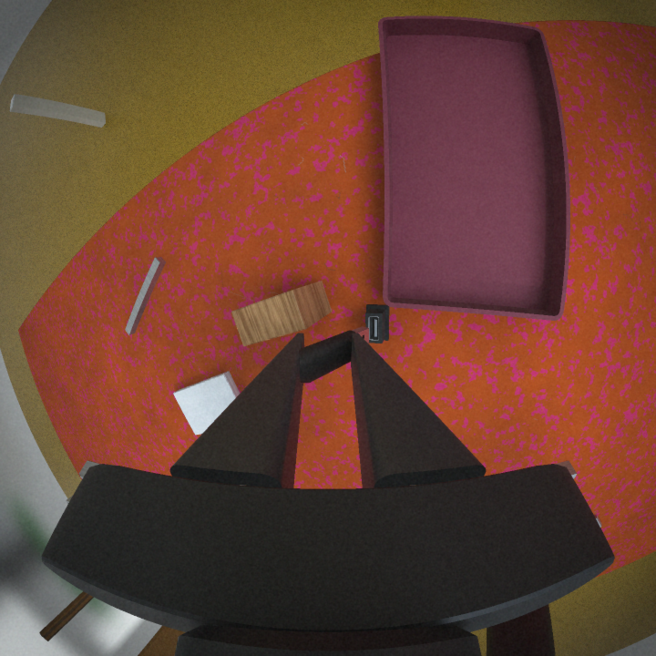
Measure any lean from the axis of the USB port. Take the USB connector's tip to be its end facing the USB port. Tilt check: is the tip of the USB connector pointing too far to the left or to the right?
right

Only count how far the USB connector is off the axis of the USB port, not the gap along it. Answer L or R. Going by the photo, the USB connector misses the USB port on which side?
L

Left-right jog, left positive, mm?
-2 mm

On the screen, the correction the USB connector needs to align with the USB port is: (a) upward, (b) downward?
(a) upward

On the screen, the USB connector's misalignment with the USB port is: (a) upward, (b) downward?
(b) downward

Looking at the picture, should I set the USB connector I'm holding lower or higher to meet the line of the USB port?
higher
